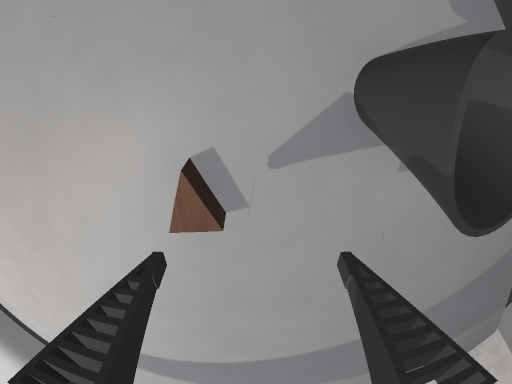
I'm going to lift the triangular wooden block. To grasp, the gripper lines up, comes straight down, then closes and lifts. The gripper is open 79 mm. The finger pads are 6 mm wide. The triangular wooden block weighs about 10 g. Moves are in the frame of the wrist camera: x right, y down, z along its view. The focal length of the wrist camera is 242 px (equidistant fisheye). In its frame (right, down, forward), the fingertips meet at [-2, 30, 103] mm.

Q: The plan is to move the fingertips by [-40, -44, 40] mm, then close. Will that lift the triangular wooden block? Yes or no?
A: Yes

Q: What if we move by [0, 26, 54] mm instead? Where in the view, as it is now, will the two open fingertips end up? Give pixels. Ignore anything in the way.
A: [195, 274] and [310, 274]

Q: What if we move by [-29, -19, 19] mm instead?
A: [128, 211] and [272, 213]

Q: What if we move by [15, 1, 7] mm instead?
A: [200, 259] and [361, 255]

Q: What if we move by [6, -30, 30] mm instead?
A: [192, 191] and [331, 192]

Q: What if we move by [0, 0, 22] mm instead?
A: [178, 248] and [324, 248]

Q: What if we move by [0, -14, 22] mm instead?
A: [178, 222] and [326, 222]

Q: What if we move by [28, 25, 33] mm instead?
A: [233, 286] and [359, 280]
